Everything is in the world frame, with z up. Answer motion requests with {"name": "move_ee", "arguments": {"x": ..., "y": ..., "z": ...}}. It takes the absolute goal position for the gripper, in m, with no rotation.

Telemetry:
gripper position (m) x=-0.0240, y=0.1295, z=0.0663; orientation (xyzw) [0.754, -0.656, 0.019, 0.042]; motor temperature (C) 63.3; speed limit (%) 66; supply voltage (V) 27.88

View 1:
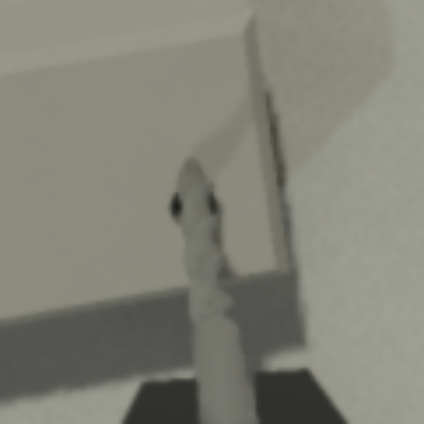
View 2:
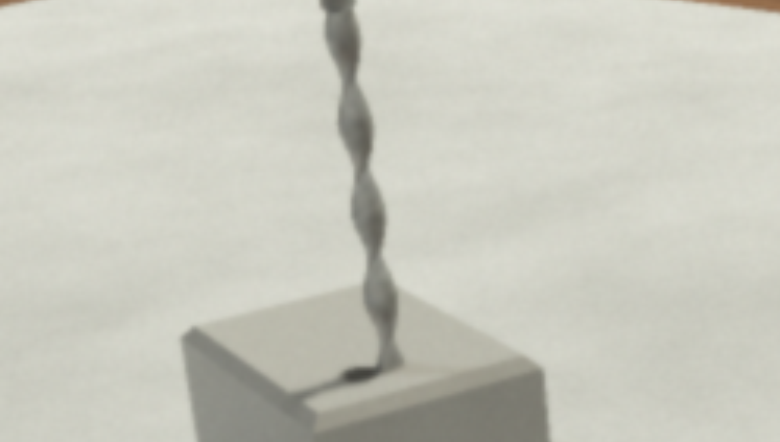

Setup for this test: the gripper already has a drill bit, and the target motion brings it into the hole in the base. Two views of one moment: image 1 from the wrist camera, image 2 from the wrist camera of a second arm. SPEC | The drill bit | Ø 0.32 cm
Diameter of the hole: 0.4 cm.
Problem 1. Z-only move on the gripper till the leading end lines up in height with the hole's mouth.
{"name": "move_ee", "arguments": {"x": -0.0240, "y": 0.1295, "z": 0.0661}}

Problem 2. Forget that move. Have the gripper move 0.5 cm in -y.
{"name": "move_ee", "arguments": {"x": -0.0240, "y": 0.1245, "z": 0.0663}}
